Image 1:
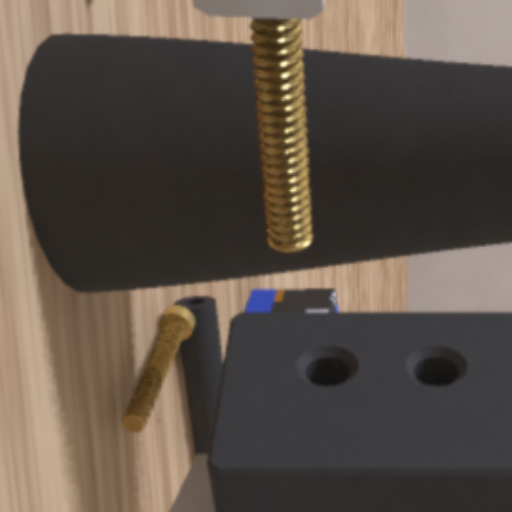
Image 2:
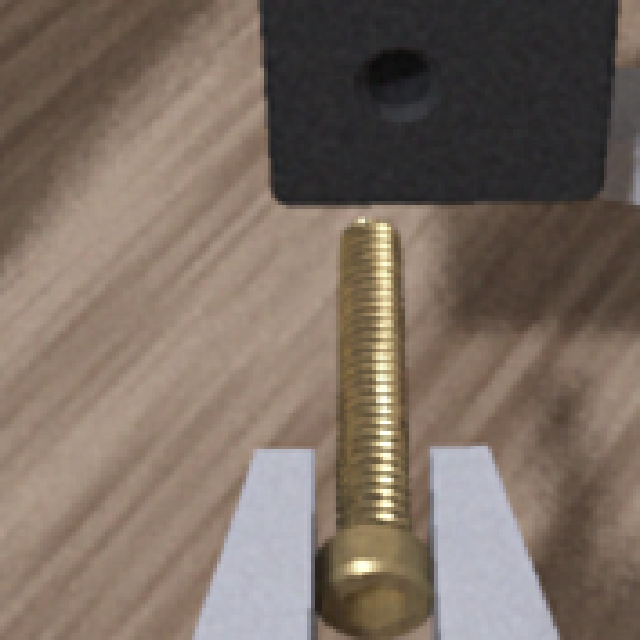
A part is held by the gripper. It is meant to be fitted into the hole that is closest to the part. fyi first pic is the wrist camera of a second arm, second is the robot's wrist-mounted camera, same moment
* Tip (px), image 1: (290, 240)
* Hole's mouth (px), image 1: (327, 365)
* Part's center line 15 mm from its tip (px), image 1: (281, 113)
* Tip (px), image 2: (370, 241)
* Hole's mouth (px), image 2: (399, 85)
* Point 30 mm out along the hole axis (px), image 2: (408, 323)
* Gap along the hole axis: 15.9 mm
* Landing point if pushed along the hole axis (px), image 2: (368, 123)
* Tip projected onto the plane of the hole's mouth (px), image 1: (298, 351)
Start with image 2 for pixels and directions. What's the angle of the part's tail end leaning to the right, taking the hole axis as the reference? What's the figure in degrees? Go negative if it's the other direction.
0
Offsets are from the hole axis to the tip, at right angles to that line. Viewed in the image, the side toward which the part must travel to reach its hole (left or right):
Right
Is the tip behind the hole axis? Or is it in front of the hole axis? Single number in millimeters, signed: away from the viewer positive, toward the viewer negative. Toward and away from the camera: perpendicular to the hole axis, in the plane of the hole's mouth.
+3.6
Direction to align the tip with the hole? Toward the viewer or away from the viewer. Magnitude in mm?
3.6 mm toward
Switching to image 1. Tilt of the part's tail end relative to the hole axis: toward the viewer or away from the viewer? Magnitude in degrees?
0°
